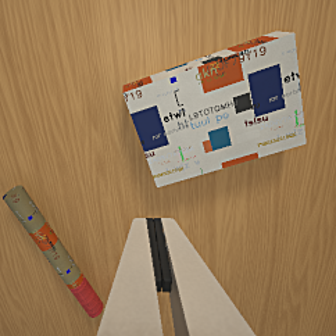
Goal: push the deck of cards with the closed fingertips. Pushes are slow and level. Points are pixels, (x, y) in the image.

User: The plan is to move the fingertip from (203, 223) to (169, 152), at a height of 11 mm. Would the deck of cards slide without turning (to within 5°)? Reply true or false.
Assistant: false
